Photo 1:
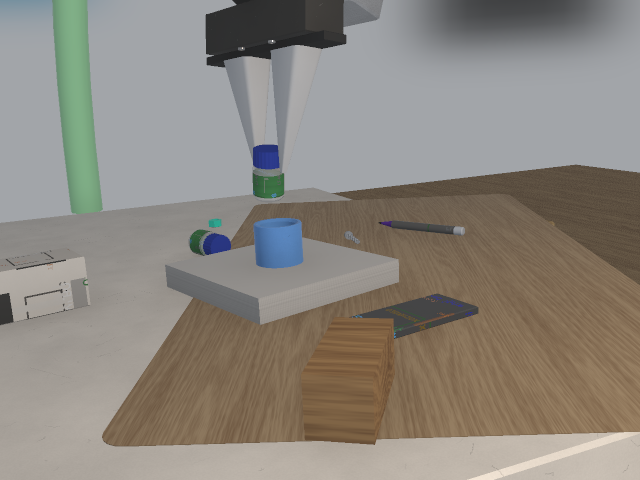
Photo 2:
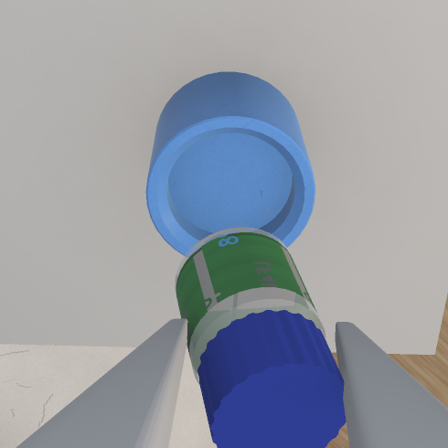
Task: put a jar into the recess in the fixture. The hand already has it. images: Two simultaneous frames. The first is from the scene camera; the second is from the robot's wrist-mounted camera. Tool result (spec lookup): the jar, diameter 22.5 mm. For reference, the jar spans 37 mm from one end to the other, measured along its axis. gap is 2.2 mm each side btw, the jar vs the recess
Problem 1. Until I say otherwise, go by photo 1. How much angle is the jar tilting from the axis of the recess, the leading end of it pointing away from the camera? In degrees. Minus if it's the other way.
+10

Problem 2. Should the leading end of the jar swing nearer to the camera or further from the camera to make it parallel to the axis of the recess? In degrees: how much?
nearer, 10°

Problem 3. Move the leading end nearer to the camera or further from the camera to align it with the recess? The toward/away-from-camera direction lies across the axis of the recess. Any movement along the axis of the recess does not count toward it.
further

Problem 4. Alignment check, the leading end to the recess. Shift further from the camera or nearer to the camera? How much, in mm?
further, 3.8 mm

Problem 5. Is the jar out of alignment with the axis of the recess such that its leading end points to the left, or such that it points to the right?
left

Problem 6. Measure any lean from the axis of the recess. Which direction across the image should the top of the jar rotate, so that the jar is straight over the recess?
Left
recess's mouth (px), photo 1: (277, 222)
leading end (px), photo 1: (268, 198)
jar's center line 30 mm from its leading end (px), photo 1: (268, 157)
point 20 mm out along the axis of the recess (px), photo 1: (275, 195)
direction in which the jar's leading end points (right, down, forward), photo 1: [-0.02, 0.92, 0.40]
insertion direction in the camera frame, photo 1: [0.05, 0.97, 0.23]
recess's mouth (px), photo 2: (231, 196)
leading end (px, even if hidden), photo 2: (232, 271)
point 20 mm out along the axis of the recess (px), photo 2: (233, 244)
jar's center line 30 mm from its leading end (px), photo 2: (270, 385)
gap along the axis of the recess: 19.3 mm
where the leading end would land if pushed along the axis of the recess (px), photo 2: (230, 222)
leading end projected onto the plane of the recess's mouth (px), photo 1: (270, 224)

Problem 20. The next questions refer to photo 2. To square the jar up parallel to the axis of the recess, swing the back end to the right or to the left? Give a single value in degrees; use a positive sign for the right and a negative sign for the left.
-10

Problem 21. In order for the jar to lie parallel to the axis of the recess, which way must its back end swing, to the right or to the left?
left
